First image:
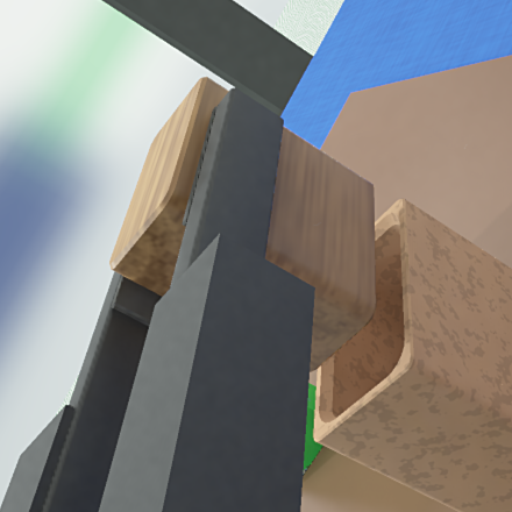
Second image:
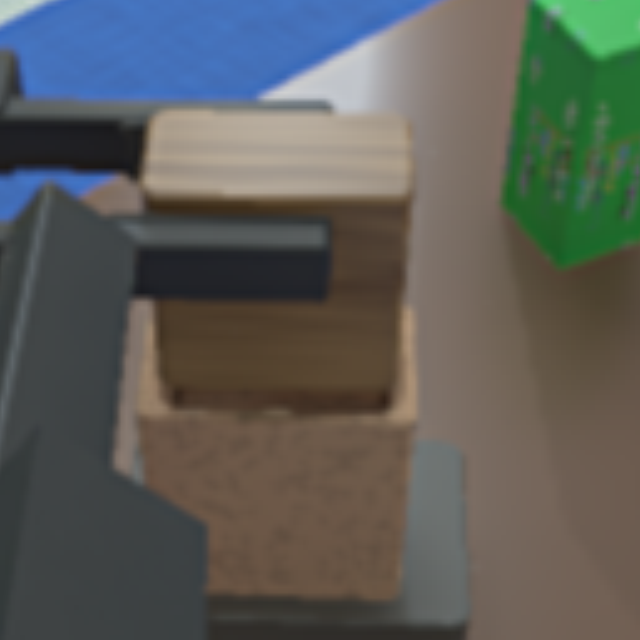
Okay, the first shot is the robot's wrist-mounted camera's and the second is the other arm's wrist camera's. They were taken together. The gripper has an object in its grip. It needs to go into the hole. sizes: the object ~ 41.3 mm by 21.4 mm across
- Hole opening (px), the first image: (360, 310)
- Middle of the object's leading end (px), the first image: (343, 273)
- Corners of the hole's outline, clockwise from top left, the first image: (331, 272), (393, 213), (398, 359), (323, 420)
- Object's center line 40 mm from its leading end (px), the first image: (171, 171)
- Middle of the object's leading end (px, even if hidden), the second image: (278, 348)
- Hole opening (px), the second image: (277, 359)
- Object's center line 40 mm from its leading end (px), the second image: (277, 165)
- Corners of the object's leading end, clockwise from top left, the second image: (169, 306), (392, 310), (393, 392), (160, 387)
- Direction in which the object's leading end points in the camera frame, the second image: [0.03, 0.66, 0.75]
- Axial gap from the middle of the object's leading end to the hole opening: 8.9 mm
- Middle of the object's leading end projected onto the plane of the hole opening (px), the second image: (278, 383)
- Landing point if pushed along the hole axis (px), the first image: (378, 293)

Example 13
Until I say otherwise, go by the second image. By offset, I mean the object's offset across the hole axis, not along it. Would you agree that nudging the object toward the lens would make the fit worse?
Yes

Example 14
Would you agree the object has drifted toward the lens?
Yes

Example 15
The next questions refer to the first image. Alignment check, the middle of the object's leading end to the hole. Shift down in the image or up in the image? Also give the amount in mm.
Down, 4.8 mm

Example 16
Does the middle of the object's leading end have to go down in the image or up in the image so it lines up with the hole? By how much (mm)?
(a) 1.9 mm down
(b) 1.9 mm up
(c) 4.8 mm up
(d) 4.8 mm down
d

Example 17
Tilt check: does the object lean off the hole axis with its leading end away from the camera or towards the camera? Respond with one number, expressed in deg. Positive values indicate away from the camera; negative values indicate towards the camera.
0
